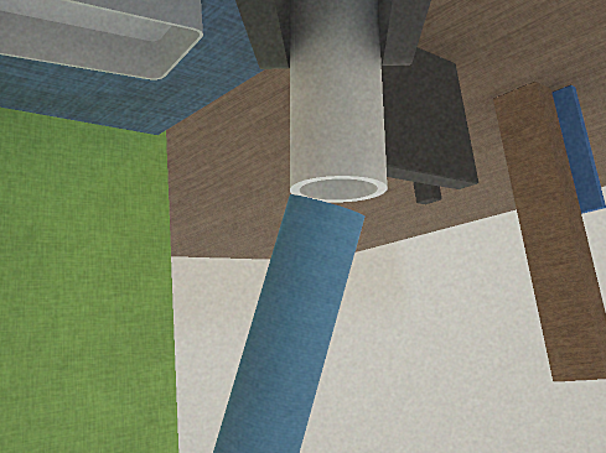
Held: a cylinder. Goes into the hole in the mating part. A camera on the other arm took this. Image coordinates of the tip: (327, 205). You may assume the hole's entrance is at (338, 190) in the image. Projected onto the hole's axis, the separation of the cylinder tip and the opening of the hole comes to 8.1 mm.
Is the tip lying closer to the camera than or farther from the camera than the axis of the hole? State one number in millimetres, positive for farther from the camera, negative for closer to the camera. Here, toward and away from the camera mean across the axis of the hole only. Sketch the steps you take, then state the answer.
Tip at (327, 205), hole at (338, 190)
Gap along the axis ≈ 8.1 mm
Pushed straight in, it lands at (325, 142)
Its miss has a component of 47.1 px closer to the camera
Scale that way ≈ 2.14 px/mm
Offset = 47.1 / 2.14 = 22.0 mm
Answer: -22.0

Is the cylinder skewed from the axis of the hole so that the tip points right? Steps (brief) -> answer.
Tip at (327, 205)
20 mm back along its center line: (279, 373)
If it were straight, that would be at (330, 383)
The difference has a component of 52.5 px left
At about 8.91 px/mm, that's 52.5 / 8.91 = 5.9 mm
Its tail end leans asin(5.9 / 20) = 17° that way, so its tip points right
Answer: Yes

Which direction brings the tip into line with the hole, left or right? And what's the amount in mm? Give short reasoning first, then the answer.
Tip at (327, 205), hole at (338, 190)
Gap along the axis ≈ 8.1 mm
Pushed straight in, it lands at (325, 142)
Its miss has a component of 11.3 px left
Scale that way ≈ 7.12 px/mm
Offset = 11.3 / 7.12 = 1.6 mm
Answer: 1.6 mm right

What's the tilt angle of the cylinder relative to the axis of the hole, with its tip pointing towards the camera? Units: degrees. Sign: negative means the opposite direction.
9

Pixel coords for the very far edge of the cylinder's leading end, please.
(329, 209)

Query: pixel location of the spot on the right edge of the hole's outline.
(377, 189)

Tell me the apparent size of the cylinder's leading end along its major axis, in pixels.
78

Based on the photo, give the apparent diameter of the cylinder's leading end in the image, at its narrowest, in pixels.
7

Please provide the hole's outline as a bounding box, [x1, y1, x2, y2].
[299, 178, 377, 200]

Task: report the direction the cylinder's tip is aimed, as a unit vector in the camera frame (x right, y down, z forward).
[0.28, -0.95, 0.15]

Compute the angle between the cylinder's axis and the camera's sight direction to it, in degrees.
85

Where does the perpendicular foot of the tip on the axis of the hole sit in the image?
(339, 240)
